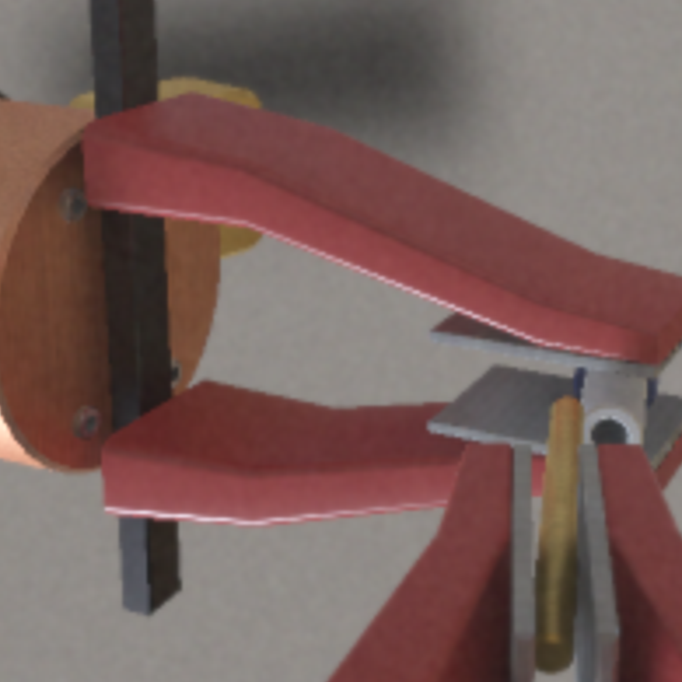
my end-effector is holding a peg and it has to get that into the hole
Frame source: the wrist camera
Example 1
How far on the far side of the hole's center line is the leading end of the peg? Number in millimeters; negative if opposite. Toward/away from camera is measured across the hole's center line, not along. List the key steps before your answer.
Tip at (568, 411), hole at (609, 437)
Gap along the axis ≈ 3.0 mm
Pushed straight in, it lands at (570, 400)
Its miss has a component of 29.4 px nearer to the camera
Scale that way ≈ 7.65 px/mm
Offset = 29.4 / 7.65 = 3.8 mm
=> -3.8
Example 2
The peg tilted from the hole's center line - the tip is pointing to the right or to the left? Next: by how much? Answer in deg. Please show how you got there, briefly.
Tip at (568, 411)
30 mm back along its center line: (558, 542)
If it were straight, that would be at (544, 536)
The difference has a component of 14.6 px to the right
At about 10.22 px/mm, that's 14.6 / 10.22 = 1.4 mm
Its rear end leans asin(1.4 / 30) = 3° that way, so its tip points to the left
=> left, 3 degrees
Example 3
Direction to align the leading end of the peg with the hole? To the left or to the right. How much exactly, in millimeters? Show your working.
Tip at (568, 411), hole at (609, 437)
Gap along the axis ≈ 3.0 mm
Pushed straight in, it lands at (570, 400)
Its miss has a component of 44.4 px to the left
Scale that way ≈ 8.3 px/mm
Offset = 44.4 / 8.3 = 5.3 mm
=> right, 5.3 mm
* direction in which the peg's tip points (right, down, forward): [0.07, -0.26, 0.96]
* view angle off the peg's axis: 25 degrees
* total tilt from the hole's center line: 3 degrees
